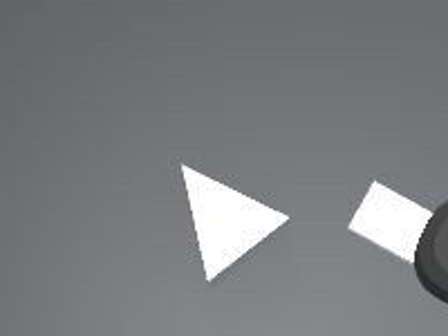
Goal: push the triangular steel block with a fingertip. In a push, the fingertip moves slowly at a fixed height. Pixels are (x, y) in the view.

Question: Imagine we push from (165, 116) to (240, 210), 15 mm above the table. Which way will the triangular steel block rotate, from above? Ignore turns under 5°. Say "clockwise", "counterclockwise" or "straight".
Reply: straight
